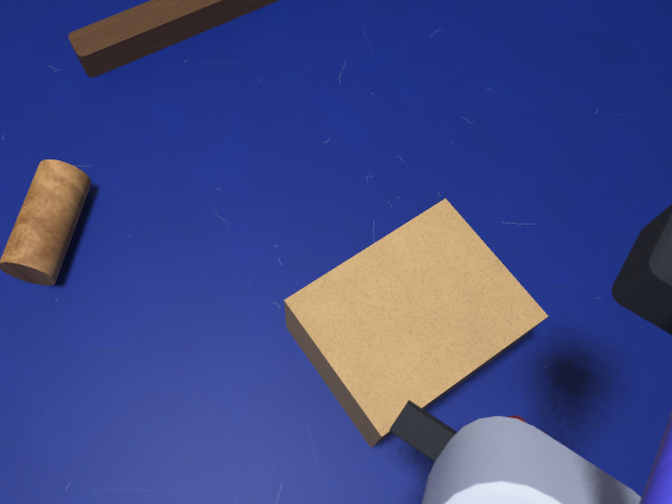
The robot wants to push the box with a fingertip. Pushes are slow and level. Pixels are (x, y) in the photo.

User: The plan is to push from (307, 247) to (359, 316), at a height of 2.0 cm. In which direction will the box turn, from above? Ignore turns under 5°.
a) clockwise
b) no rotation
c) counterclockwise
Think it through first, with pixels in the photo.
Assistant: In the photo, it goes mostly down.
The center of mass is at (408, 322).
The push's line passes left of the center of mass.
Pushing down, left of the center of mass, turns it counterclockwise.
Answer: c
